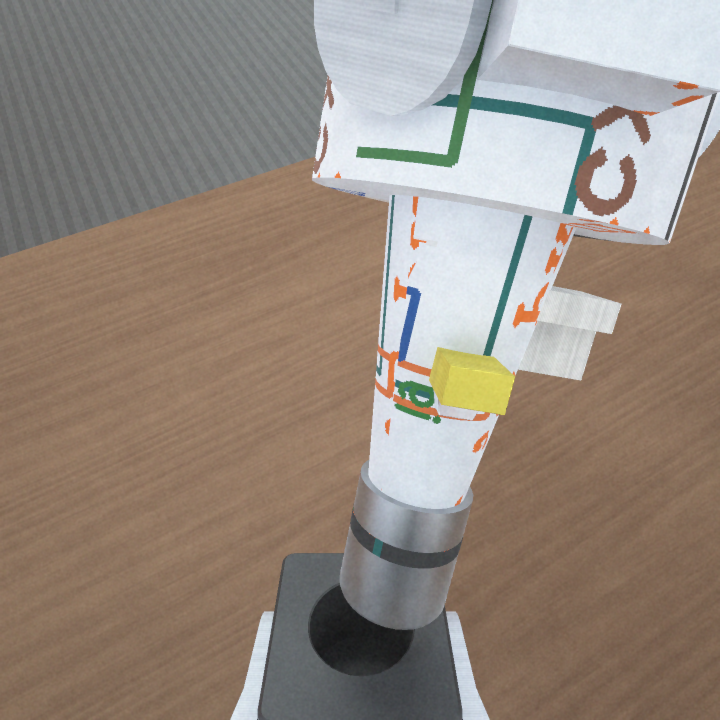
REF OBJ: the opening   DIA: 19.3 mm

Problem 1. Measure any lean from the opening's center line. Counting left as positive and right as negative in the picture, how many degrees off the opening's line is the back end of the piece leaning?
-9.8°
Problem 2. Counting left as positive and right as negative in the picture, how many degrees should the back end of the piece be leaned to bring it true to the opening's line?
9.8°
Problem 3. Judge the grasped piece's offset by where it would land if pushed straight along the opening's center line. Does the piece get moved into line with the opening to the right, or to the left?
left
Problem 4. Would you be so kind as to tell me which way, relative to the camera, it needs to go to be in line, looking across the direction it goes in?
Away from the camera
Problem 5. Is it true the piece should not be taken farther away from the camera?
No
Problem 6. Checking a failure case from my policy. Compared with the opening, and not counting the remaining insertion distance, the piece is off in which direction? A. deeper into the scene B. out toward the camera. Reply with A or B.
B
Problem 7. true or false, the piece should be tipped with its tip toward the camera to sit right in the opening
false
